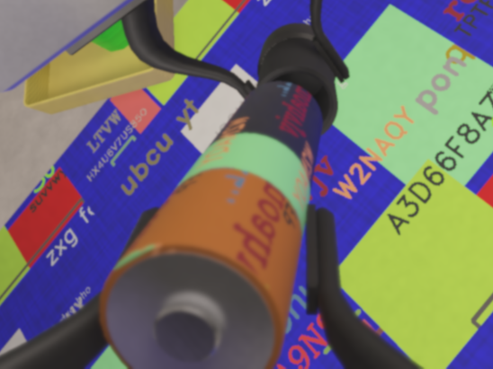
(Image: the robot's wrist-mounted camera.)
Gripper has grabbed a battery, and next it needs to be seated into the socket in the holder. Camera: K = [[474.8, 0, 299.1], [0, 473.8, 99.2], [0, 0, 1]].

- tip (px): (280, 121)
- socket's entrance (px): (295, 106)
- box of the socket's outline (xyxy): [261, 73, 329, 136]
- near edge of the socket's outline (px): (297, 73)
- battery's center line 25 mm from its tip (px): (262, 161)
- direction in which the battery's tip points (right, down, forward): [0.11, -0.28, 0.95]
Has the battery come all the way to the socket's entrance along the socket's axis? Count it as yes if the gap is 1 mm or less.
no
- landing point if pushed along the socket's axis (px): (284, 80)
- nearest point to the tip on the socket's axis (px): (293, 151)
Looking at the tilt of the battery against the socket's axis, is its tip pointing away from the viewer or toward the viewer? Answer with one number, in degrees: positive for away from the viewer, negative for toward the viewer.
7
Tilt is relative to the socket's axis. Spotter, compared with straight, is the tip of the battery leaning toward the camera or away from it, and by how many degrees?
Away from the camera, 7°
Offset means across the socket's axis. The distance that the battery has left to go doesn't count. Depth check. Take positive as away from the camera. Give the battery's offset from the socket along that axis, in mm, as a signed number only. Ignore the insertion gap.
-8
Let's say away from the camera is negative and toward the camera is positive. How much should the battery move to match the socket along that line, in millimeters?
-8 mm
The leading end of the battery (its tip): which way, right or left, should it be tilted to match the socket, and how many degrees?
Left, 6°
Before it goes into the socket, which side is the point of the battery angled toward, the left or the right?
It's angled toward the right.
